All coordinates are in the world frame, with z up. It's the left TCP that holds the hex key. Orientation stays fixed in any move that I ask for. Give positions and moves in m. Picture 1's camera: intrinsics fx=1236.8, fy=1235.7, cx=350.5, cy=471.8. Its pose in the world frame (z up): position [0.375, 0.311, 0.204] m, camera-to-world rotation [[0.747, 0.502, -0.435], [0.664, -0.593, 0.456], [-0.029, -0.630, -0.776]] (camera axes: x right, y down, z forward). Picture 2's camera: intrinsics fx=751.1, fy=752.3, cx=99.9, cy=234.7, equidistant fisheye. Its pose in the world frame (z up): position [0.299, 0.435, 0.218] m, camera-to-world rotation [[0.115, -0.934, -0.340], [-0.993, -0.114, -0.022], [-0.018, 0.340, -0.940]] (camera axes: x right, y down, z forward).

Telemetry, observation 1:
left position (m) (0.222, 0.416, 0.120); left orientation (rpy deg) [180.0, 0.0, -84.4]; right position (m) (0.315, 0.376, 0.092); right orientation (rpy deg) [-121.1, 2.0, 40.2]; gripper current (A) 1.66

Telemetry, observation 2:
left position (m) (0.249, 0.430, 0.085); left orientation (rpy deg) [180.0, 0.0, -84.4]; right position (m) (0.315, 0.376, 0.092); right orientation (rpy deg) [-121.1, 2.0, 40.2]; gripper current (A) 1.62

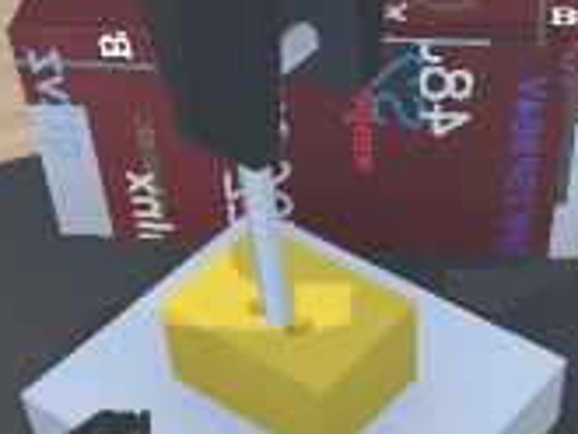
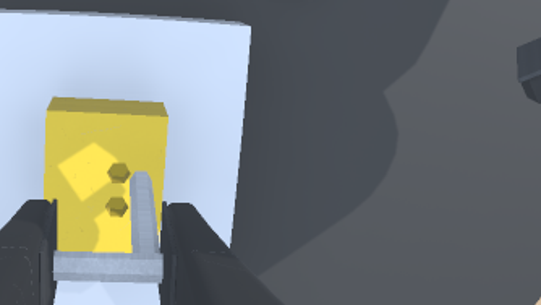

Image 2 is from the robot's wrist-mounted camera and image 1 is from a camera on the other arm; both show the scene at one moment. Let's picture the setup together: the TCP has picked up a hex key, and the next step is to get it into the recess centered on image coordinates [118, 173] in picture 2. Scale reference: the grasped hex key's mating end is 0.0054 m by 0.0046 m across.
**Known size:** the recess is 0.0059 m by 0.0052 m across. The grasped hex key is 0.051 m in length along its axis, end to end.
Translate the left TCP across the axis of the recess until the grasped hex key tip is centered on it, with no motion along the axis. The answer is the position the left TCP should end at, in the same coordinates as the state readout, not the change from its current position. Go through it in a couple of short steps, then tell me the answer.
Now at (0.249, 0.430, 0.085)
Move by (-0.001, 0.005, 0.000)
x: 0.249 - 0.001 = 0.248
y: 0.430 + 0.005 = 0.435
z: 0.085 + 0.000 = 0.085
So: (0.248, 0.435, 0.085)
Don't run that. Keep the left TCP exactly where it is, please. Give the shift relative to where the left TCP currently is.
(0.000, 0.000, 0.000)
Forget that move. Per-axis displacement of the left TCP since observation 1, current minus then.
(0.027, 0.014, -0.035)
